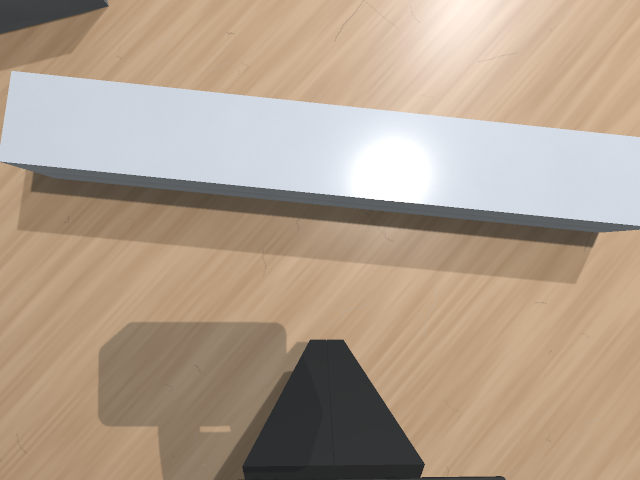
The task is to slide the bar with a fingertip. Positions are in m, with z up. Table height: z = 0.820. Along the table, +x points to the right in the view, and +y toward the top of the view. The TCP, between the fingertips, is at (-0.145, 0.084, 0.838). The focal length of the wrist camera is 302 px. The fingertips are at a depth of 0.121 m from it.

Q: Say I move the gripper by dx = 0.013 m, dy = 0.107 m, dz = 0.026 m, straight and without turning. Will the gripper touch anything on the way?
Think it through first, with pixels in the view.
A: Path of the gripper's tip: (326, 348) to (369, 44)
Height above the table: 0.018 m to 0.044 m
Nothing is in the way.
Answer: No
